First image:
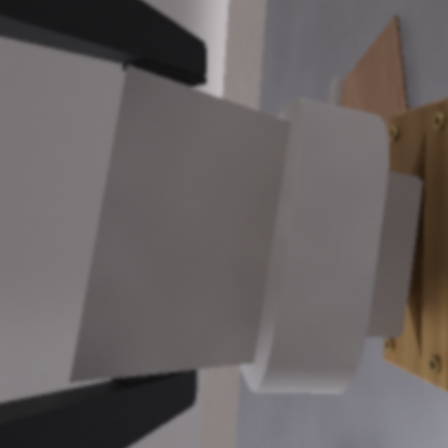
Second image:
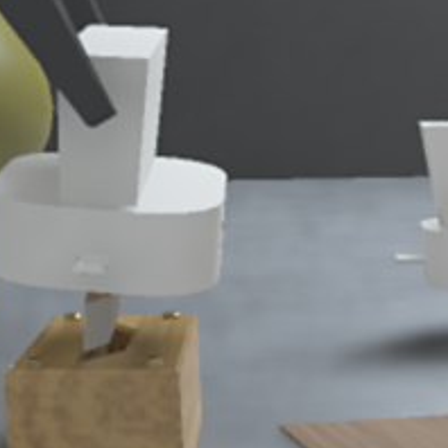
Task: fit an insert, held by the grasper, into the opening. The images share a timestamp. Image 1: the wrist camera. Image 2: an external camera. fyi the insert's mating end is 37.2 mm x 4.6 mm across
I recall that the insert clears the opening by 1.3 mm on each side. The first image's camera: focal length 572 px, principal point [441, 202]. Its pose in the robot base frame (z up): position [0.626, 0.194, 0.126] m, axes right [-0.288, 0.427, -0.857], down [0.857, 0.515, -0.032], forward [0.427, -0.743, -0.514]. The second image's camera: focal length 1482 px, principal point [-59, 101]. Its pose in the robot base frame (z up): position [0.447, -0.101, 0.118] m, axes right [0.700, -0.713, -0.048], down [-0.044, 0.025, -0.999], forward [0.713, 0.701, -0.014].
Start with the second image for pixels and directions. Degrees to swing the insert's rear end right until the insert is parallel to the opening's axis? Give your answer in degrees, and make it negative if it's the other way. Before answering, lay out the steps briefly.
Tip at [104, 327]
50 mm back along its center line: [114, 98]
If it were straight, that would be at [93, 95]
The difference has a component of 20.7 px right
At about 4.75 px/mm, that's 20.7 / 4.75 = 4.4 mm
Its rear end leans asin(4.4 / 50) = 5° that way, so its tip points left
So: -5
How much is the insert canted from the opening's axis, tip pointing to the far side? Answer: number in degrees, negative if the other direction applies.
8
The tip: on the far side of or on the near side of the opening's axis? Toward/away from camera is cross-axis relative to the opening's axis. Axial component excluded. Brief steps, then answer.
The second image: tip at [104, 327], opening at [110, 339]
The first image: tip at [409, 256], opening at [414, 241]
Let g be the gap along the axis, d the offset away from the second image's camera, and s the offset to the right in the second image
s ≈ -1.3 mm
In the second image it looks 2.7 mm out along the axis: 0.98 g + 0.18 d = 2.7
In the first image it looks 3.5 mm across the axis (down is positive): 1.0 d + 0.07 s = 3.5
Solving: g = 2.1 mm, d = 3.6 mm
So: Far side
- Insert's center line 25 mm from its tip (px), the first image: [302, 243]
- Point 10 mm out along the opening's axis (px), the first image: [375, 241]
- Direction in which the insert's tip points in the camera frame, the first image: [0.90, 0.15, 0.42]
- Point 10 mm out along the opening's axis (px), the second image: [108, 292]
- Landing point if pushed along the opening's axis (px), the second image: [104, 336]
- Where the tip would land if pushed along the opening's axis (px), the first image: [417, 256]
